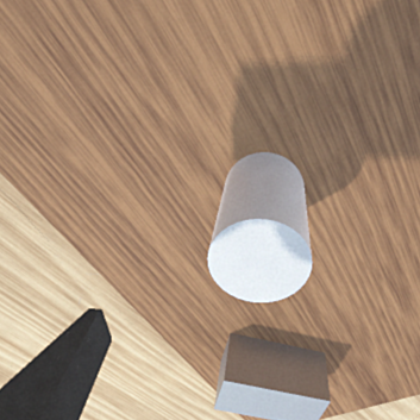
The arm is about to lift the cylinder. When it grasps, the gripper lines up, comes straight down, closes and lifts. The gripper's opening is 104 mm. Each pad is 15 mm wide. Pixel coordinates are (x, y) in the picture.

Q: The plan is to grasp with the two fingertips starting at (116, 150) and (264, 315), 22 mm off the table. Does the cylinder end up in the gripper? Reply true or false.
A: false
